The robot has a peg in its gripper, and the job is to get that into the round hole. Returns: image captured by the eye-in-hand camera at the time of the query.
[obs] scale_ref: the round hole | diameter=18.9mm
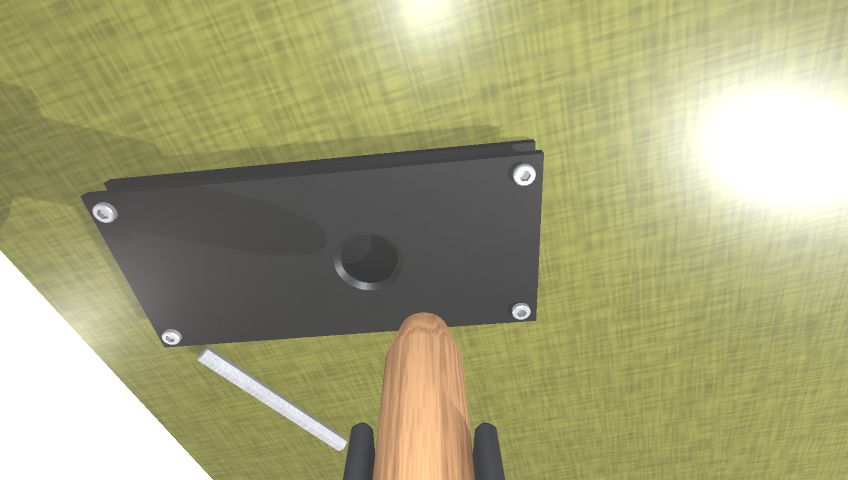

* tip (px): (423, 330)
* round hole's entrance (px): (368, 262)
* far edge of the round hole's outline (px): (366, 285)
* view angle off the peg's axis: 42°
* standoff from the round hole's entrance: 32 mm
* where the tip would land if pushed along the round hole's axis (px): (424, 261)

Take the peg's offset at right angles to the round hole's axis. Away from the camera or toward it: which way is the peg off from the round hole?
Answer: toward

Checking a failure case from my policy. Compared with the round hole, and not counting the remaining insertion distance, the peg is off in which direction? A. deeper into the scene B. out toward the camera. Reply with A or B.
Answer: B

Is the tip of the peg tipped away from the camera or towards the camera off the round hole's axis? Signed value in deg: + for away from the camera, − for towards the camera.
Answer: 0
